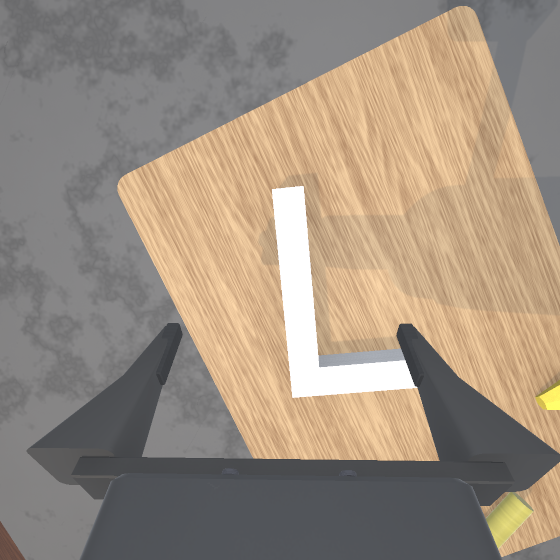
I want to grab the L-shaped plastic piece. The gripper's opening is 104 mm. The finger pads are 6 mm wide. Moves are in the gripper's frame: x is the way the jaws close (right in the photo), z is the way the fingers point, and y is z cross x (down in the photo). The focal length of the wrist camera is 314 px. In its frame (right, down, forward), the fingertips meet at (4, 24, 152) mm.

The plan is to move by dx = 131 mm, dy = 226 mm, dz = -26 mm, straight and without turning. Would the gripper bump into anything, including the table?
Yes
